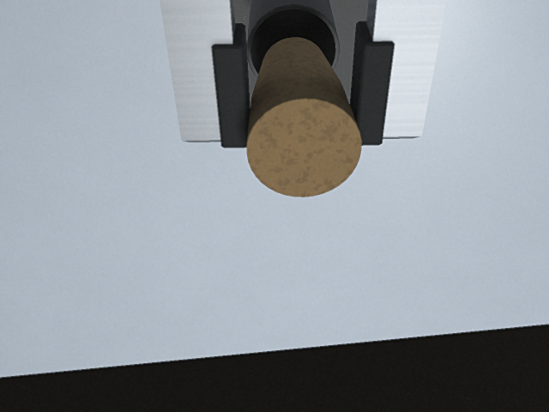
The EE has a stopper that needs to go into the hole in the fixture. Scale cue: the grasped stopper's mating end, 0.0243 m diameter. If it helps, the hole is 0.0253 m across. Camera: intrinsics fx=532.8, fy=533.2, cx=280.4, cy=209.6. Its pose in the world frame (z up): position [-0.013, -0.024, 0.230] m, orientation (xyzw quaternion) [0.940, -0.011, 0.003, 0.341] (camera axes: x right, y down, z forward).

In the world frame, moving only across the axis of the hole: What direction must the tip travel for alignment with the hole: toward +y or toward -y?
+y
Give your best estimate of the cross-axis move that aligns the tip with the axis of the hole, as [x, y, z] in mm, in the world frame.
[0.0, 2.0, 0.0]
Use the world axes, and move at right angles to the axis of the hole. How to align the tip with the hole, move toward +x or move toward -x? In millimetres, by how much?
0.0 mm
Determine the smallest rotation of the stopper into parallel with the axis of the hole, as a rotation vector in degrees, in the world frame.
[1, -1, 0]
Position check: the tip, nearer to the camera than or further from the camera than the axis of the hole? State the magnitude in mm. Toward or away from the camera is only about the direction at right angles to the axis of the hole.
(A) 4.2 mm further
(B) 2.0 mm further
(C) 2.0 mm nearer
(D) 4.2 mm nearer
B
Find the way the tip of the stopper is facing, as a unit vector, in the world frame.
[-0.02, -0.02, -1.00]
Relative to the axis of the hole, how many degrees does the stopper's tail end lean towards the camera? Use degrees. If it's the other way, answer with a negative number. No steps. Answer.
1.2
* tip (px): (294, 68)
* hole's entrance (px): (293, 52)
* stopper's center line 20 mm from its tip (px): (297, 100)
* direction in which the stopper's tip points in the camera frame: [-0.03, -0.62, 0.78]
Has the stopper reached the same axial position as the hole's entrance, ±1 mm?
no
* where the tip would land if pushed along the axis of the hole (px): (293, 58)
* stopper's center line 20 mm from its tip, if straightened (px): (296, 102)
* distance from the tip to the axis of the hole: 2.0 mm
